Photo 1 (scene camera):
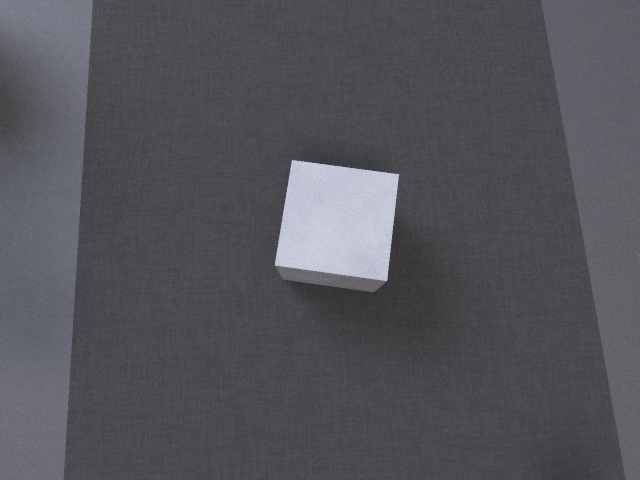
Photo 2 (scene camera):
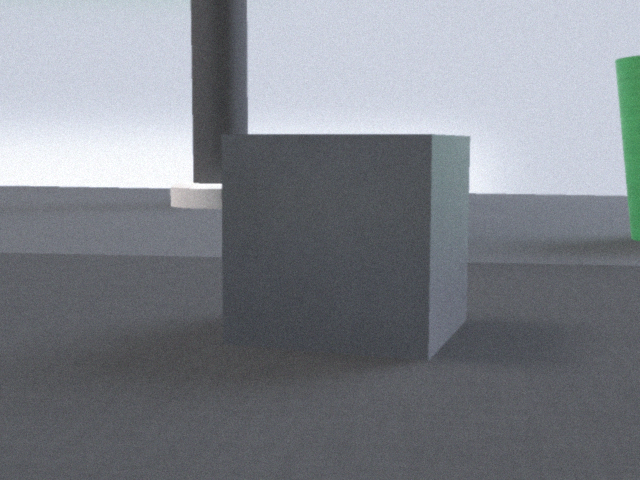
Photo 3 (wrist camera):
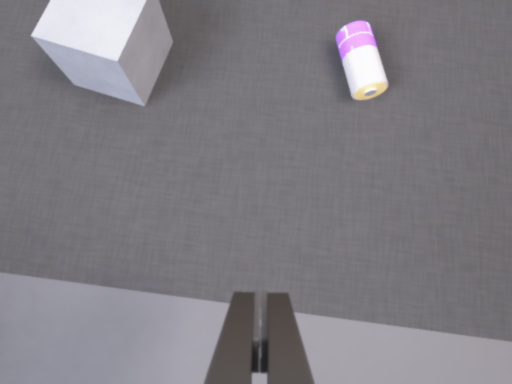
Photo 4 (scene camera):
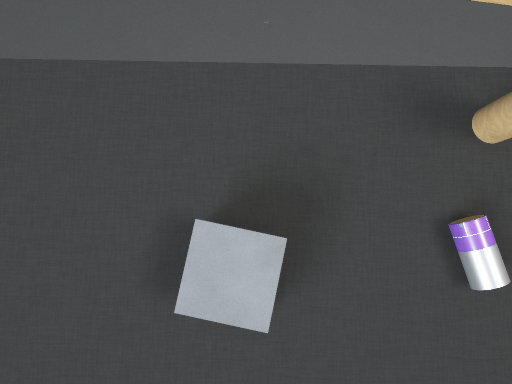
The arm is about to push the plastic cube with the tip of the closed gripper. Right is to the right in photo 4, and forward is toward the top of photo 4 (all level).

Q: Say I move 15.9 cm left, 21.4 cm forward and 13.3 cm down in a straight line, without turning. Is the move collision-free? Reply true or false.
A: false
